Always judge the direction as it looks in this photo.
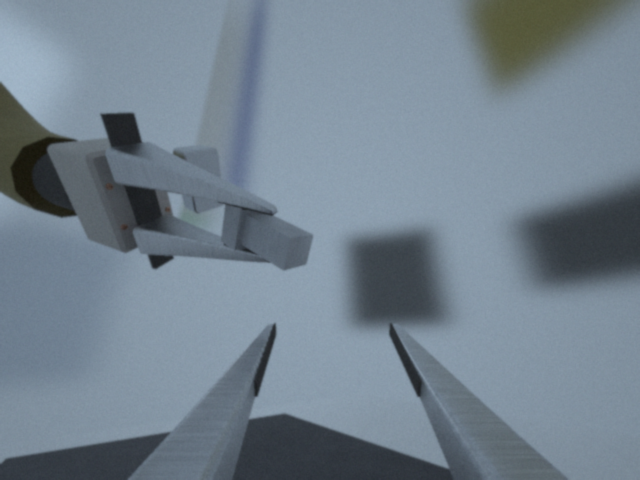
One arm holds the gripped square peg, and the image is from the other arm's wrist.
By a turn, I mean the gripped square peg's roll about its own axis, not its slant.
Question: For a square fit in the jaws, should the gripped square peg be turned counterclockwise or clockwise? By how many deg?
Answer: 15.4° counterclockwise
